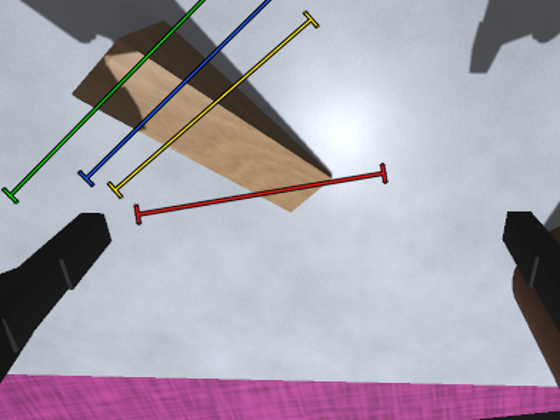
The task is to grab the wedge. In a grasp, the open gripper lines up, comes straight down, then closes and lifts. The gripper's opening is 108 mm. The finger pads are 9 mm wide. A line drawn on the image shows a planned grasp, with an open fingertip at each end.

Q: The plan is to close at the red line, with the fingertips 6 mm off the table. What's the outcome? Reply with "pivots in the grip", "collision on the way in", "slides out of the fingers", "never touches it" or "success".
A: slides out of the fingers
